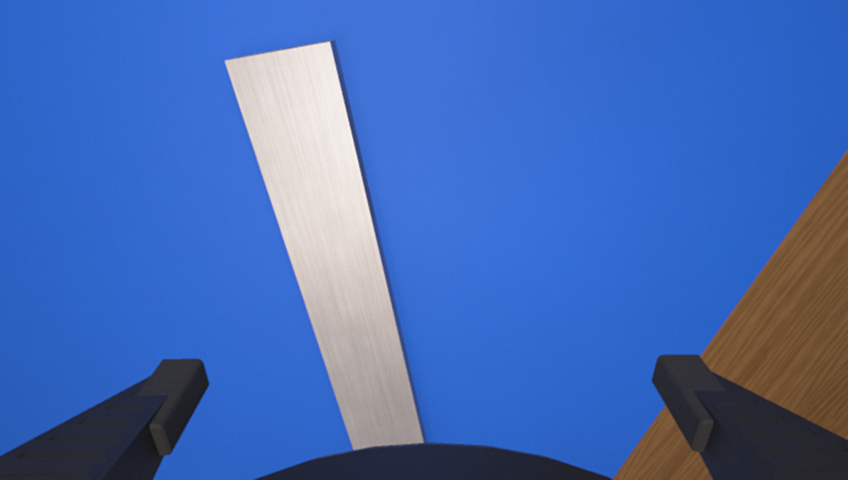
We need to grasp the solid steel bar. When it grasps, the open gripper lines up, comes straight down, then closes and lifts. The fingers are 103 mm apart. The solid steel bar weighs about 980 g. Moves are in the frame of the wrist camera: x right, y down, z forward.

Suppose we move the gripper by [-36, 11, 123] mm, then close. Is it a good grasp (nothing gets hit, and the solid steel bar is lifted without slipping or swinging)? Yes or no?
No
